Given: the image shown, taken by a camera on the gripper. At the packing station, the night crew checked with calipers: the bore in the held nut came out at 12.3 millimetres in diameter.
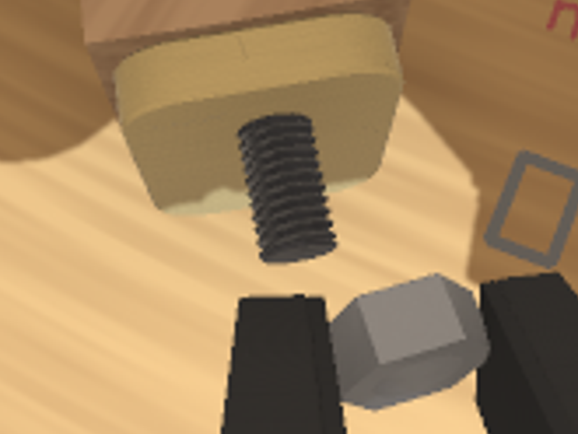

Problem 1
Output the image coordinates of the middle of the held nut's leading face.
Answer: [394, 312]
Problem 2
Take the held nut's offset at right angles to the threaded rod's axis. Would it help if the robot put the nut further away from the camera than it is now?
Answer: Yes
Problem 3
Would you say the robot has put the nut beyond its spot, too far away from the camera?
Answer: No
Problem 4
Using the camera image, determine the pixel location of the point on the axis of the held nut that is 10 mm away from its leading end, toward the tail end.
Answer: [417, 375]
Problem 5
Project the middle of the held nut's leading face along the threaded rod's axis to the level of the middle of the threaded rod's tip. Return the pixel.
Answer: [374, 226]
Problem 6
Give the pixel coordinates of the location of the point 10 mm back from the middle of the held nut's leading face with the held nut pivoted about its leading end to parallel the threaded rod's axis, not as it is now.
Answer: [409, 381]
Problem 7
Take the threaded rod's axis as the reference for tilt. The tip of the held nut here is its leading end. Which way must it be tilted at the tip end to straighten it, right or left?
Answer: right
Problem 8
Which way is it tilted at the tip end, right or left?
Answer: left
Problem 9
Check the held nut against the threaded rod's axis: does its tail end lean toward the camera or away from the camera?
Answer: toward
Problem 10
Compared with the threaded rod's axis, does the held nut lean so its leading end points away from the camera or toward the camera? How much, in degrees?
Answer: away, 15°
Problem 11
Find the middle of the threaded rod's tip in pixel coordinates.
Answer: [299, 254]
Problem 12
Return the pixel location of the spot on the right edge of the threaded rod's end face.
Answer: [338, 246]
